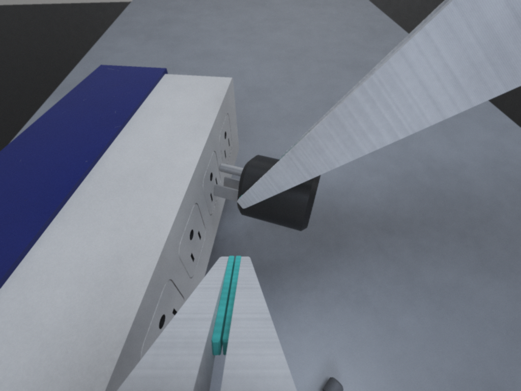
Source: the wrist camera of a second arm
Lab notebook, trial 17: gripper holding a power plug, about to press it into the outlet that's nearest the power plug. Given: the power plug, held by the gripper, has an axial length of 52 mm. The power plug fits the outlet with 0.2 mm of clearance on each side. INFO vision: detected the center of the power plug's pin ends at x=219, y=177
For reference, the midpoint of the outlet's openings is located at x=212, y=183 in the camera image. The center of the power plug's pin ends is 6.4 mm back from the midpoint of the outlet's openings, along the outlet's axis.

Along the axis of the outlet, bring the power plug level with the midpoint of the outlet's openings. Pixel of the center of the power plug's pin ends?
x=208, y=176

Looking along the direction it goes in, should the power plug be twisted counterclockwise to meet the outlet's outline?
Yes.

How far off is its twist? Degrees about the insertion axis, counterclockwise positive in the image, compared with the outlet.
-25

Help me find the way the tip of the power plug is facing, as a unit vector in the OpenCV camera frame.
[-0.95, -0.24, 0.21]

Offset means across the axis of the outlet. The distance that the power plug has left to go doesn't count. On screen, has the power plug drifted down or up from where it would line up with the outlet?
Up

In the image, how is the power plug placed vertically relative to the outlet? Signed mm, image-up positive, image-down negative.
+4.1 mm

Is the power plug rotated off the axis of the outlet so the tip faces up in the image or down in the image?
up

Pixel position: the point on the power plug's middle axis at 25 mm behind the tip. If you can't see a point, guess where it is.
x=263, y=187

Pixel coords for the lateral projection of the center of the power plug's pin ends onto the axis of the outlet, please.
x=223, y=184

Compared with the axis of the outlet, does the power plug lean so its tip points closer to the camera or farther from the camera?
farther

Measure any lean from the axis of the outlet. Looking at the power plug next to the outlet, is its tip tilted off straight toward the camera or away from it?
Its tip is tilted off away from the camera.

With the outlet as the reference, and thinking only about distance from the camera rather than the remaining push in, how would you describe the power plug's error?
Closer to the camera than the target
